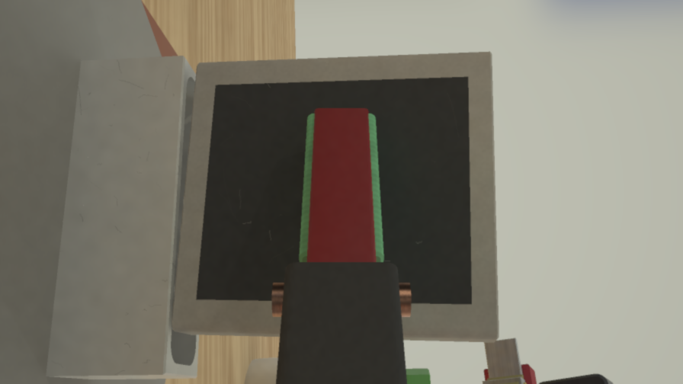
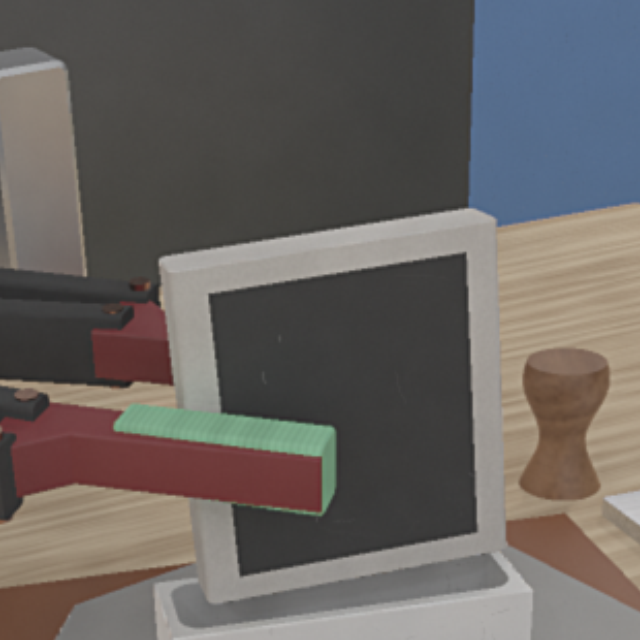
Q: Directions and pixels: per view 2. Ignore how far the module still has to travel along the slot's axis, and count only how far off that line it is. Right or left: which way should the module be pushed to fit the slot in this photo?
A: It should be pushed to the left.
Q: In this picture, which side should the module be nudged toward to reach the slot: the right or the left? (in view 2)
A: It should be nudged toward the left.
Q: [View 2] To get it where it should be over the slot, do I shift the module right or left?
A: left
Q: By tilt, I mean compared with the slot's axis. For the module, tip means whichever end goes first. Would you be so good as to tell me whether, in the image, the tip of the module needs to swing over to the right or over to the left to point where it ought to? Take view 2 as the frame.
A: It needs to swing 4° over to the left.
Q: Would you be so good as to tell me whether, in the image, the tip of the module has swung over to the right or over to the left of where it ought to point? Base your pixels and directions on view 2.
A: It has swung 4° over to the right.
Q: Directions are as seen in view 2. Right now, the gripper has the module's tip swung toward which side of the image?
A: Right
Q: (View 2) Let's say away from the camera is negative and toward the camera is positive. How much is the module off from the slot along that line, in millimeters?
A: -5.2 mm
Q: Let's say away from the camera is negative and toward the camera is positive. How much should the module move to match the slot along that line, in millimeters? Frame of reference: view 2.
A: +5.2 mm
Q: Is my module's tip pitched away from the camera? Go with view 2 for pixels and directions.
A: No.
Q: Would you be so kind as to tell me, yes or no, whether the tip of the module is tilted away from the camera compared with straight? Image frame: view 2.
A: No
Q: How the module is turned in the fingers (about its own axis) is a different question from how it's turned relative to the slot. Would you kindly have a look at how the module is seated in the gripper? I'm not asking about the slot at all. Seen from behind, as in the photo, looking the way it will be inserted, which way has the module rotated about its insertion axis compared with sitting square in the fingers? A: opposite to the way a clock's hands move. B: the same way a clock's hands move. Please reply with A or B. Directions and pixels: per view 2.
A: A
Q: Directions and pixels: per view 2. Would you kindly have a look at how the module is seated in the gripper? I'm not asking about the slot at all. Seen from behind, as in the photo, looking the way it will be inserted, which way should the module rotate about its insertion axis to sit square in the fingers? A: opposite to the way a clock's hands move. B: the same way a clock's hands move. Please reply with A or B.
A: B
